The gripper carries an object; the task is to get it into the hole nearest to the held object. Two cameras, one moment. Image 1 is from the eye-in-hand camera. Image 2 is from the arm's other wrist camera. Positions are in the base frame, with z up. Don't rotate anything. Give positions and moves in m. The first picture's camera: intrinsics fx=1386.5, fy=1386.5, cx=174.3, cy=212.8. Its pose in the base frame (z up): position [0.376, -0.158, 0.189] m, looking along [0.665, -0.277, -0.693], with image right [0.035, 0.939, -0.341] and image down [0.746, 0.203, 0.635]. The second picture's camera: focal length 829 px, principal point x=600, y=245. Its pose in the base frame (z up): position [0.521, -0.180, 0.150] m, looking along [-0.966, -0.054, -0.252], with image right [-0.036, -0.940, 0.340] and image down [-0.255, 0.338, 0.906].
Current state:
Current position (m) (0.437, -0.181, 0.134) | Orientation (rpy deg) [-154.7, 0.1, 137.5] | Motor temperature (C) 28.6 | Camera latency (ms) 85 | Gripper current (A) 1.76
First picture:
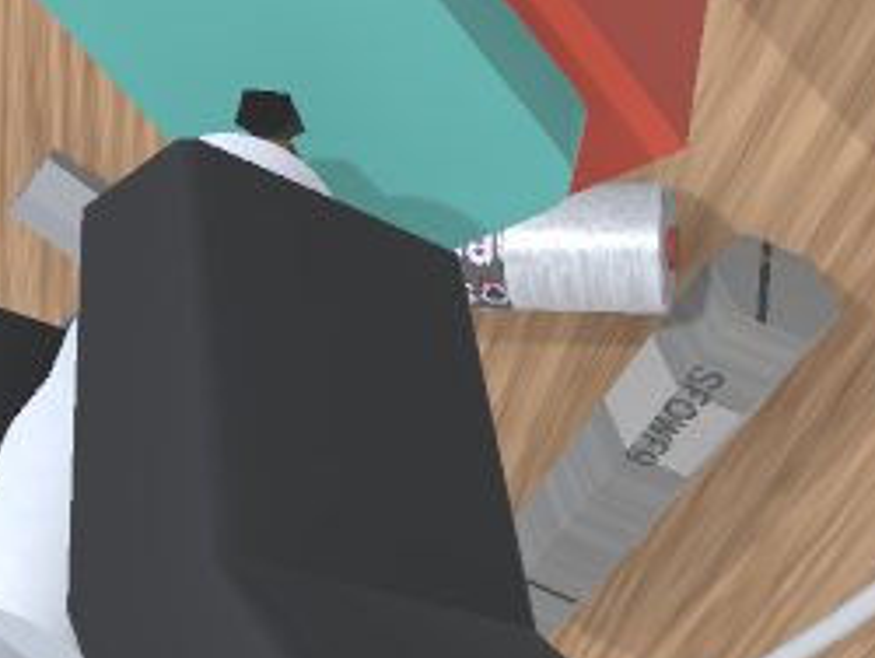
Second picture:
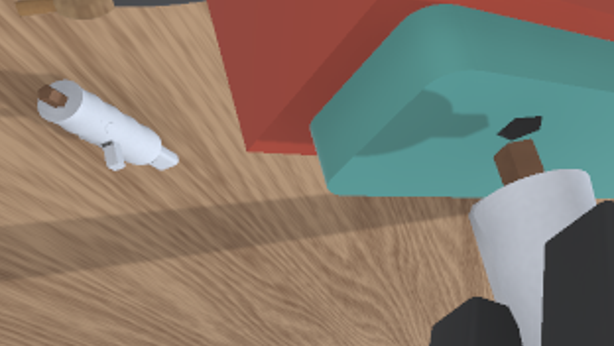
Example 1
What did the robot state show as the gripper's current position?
(0.437, -0.181, 0.134)
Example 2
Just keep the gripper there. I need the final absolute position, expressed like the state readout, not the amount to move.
(0.437, -0.181, 0.134)
